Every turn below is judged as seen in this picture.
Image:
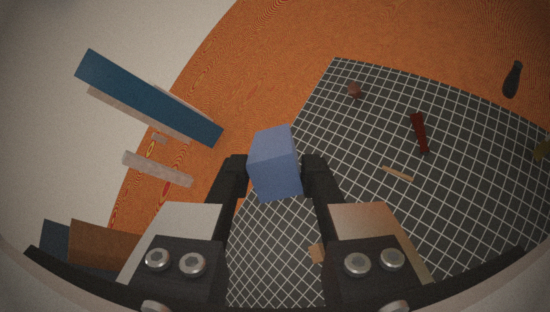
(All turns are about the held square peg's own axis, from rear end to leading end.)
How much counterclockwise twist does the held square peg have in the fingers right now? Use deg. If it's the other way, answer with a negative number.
+17
